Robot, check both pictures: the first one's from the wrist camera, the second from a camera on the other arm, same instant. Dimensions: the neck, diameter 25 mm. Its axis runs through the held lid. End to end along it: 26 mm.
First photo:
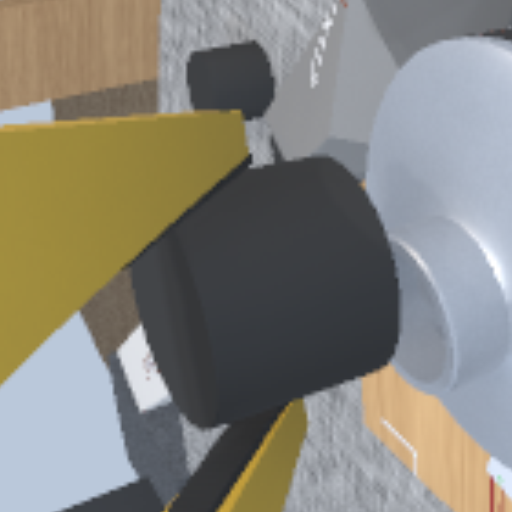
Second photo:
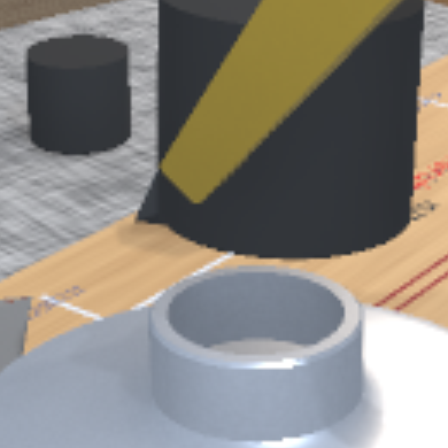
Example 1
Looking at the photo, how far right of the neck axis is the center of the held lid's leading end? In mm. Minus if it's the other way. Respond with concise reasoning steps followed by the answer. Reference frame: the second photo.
Leading end at [283, 210], neck at [256, 311]
Gap along the axis ≈ 8.2 mm
Pushed straight on, it lands at [284, 272]
Its miss has a component of 28.3 px right
Scale that way ≈ 8.47 px/mm
Offset = 28.3 / 8.47 = 3.3 mm
Final answer: 3.3
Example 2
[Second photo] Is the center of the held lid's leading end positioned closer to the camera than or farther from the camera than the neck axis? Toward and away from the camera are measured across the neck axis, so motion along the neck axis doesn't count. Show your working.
The second photo: leading end at [283, 210], neck at [256, 311]
The first photo: leading end at [341, 264], neck at [403, 317]
Let g be the gap along the axis, d the offset away from the second photo's camera, and s the offset to the right in the second photo
s ≈ 3.3 mm
In the second photo it looks 11.9 mm out along the axis: 0.88 g + 0.47 d = 11.9
In the first photo it looks -9.6 mm across the axis (down is positive): -1.0 d + 0.09 s = -9.6
Solving: g = 8.2 mm, d = 9.9 mm
Final answer: Farther
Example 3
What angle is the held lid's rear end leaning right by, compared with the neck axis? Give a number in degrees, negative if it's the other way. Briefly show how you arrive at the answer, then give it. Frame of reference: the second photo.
Leading end at [283, 210]
10 mm back along its center line: [286, 130]
If it were straight, that would be at [283, 132]
The difference has a component of 2.8 px right
At about 8.57 px/mm, that's 2.8 / 8.57 = 0.3 mm
Its rear end leans asin(0.3 / 10) = 2° that way, so its leading end points left
Final answer: 2
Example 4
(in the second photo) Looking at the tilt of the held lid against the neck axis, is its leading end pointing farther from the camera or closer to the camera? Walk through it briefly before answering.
Leading end at [283, 210]
10 mm back along its center line: [286, 130]
If it were straight, that would be at [283, 132]
The difference has a component of 1.8 px farther from the camera
At about 3.15 px/mm, that's 1.8 / 3.15 = 0.6 mm
Its rear end leans asin(0.6 / 10) = 3° that way, so its leading end points closer to the camera
Final answer: Closer
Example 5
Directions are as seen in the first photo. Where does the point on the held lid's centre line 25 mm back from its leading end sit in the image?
[175, 309]
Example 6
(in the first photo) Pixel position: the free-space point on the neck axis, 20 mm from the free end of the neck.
[284, 364]
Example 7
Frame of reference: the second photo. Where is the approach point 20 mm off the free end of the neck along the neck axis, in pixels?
[254, 150]
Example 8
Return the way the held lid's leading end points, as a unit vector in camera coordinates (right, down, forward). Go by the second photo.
[-0.08, 0.95, 0.29]
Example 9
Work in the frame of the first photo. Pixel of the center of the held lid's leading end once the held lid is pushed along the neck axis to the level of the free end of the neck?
[390, 248]
